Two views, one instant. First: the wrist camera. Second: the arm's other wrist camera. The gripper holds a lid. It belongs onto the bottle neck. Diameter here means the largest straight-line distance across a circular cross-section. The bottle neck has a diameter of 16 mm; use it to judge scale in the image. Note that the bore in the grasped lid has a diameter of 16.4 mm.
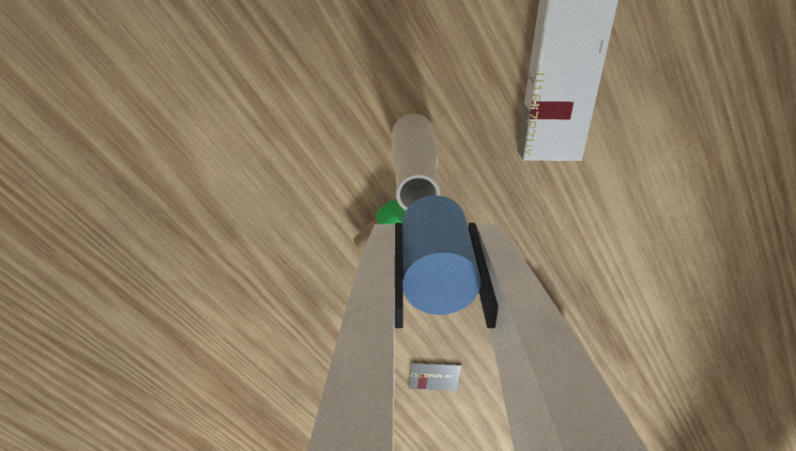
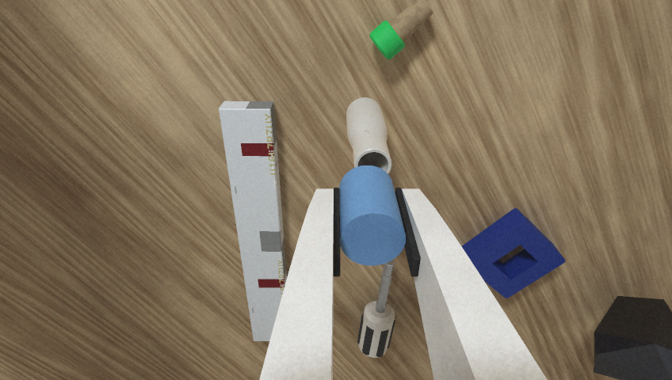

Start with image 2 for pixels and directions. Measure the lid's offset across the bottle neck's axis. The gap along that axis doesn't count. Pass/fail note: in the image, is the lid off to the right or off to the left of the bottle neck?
Off to the left
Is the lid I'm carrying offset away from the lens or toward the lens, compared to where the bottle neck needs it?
It's offset toward the lens.
